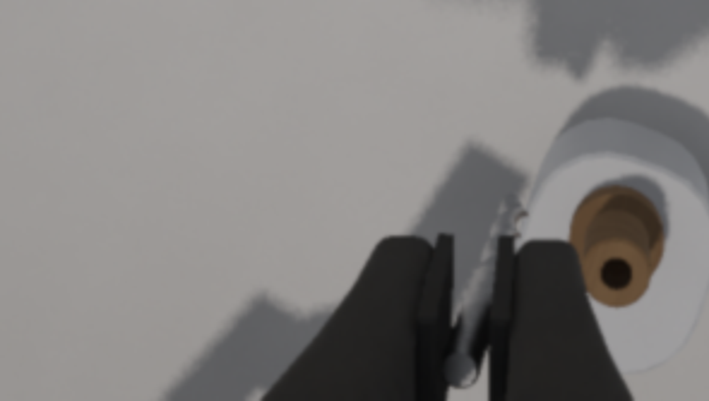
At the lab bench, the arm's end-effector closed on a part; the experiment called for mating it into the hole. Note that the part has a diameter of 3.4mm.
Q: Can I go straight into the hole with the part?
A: No. Shift the part 12.7 mm to the right and 6.4 mm away from the viewer. Then slide it straight in.
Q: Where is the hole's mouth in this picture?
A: (616, 274)
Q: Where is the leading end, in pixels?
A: (515, 205)
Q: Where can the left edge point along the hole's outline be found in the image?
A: (600, 271)
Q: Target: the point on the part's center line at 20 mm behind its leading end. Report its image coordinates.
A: (497, 258)
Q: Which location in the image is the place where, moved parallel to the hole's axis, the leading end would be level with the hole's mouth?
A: (516, 203)
